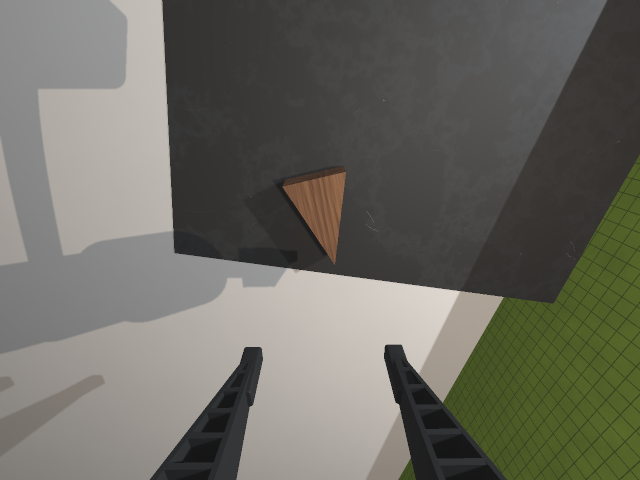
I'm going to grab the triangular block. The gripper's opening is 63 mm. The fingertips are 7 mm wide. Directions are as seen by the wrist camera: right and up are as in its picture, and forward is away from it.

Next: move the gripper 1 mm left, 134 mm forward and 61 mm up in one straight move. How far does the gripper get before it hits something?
About 142 mm

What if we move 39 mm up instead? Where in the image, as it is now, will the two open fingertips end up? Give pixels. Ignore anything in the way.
(262, 277) and (384, 275)

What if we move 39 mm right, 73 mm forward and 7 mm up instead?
(331, 307) and (414, 306)

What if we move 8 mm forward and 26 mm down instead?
(265, 395) and (380, 393)

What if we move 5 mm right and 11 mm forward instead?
(274, 345) and (388, 343)
